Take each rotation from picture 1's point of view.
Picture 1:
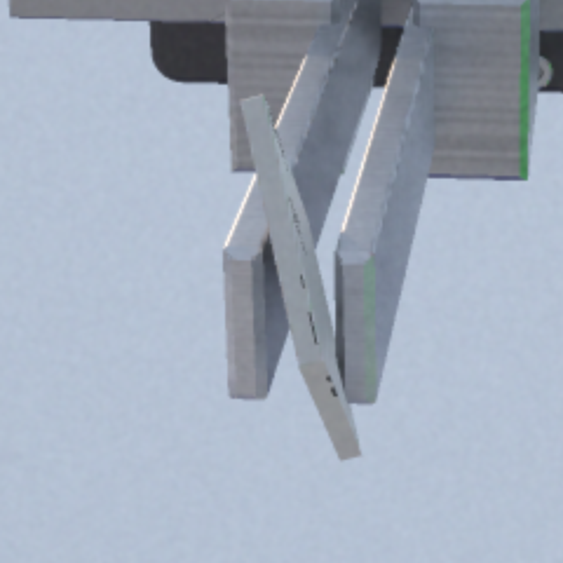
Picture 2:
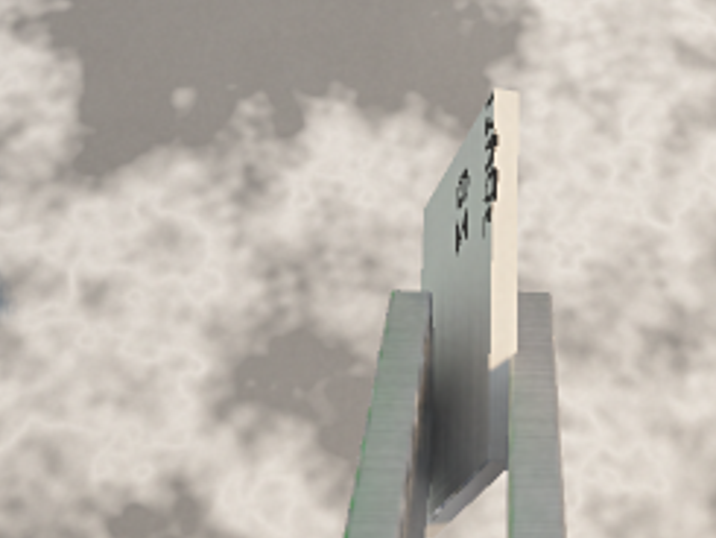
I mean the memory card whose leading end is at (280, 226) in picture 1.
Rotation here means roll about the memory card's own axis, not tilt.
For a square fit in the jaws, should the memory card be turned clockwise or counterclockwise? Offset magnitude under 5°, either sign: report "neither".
Clockwise
